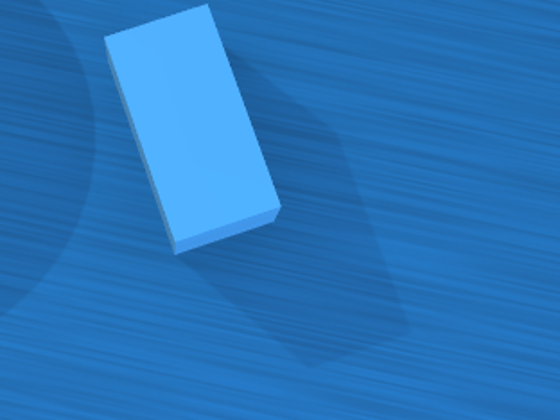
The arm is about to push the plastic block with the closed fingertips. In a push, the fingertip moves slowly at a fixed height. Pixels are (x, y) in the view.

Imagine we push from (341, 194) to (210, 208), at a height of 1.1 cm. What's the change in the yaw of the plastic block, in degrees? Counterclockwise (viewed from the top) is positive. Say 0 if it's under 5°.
-38
